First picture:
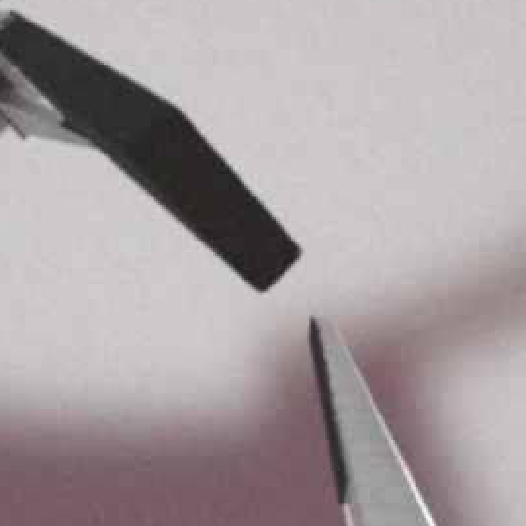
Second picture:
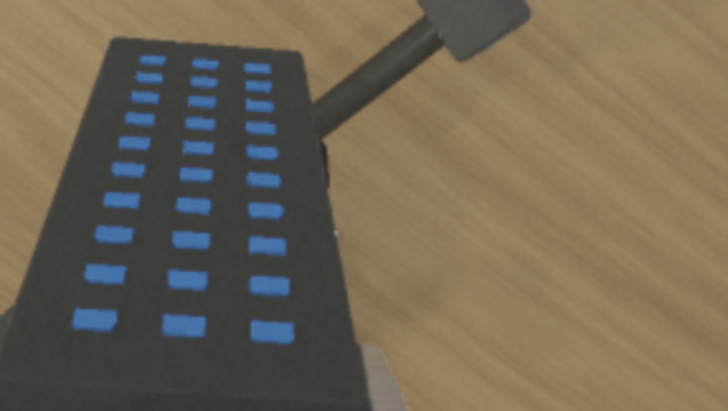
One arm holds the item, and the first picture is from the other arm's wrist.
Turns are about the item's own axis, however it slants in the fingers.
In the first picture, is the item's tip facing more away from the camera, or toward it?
toward
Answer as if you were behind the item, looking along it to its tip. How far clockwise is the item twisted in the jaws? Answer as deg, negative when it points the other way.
5
